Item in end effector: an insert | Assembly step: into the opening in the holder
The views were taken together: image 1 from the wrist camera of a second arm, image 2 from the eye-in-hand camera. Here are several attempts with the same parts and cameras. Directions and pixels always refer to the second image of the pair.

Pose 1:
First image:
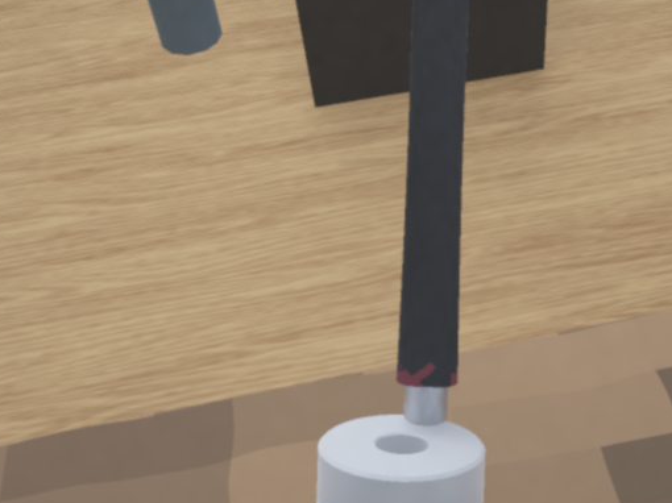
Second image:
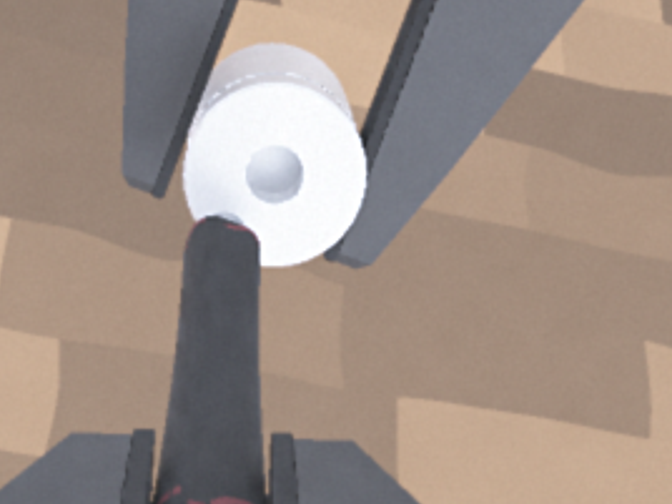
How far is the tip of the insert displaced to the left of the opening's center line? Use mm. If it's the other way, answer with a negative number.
5.7

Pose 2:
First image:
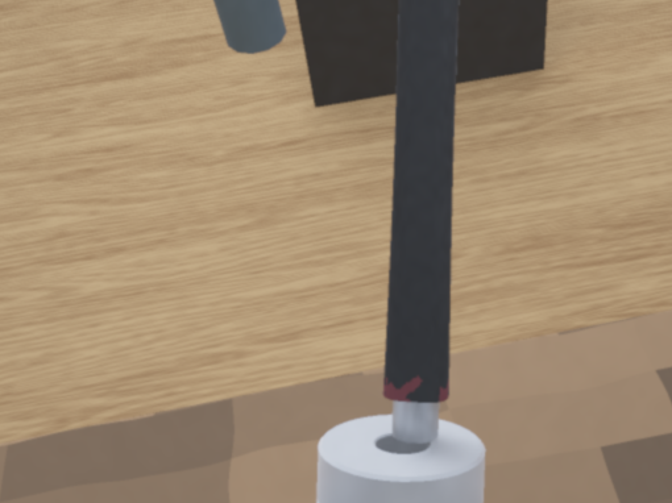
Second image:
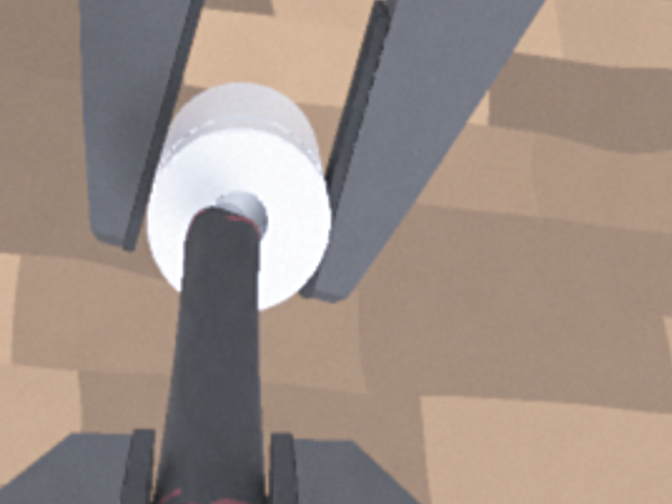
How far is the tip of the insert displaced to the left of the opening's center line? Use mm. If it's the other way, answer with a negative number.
1.7

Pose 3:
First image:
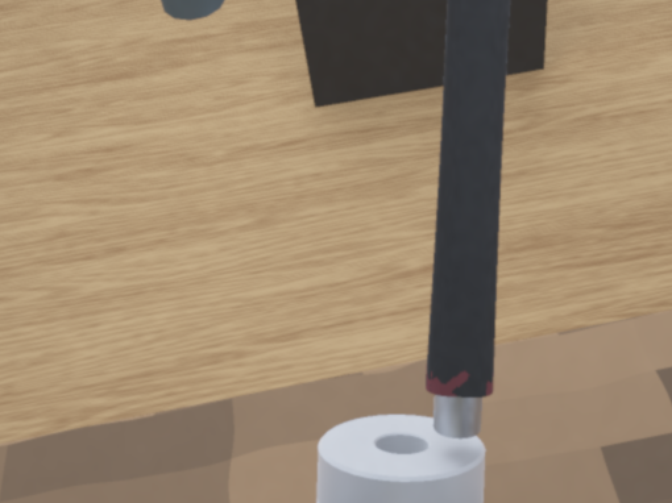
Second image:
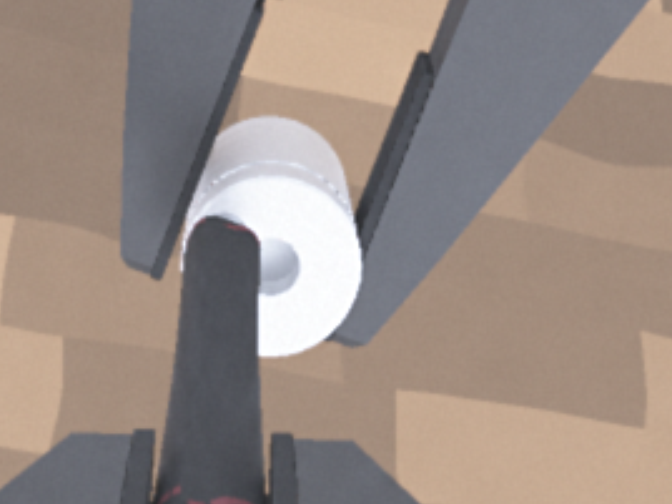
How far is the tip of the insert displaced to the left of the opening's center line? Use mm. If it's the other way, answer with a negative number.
5.3

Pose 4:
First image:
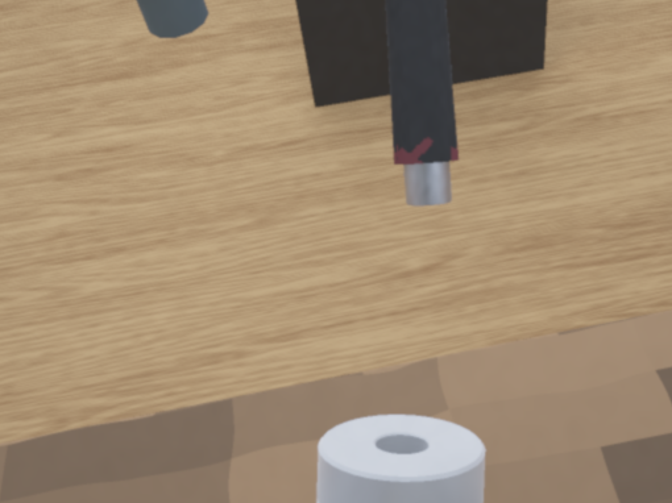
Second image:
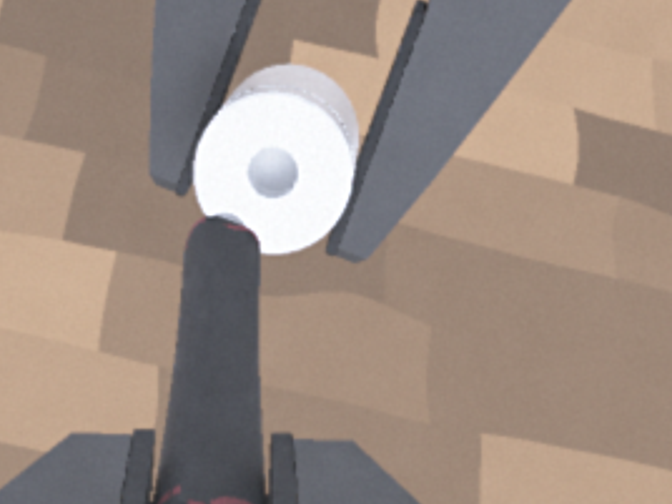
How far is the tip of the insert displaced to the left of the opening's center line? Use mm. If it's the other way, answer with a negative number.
3.1
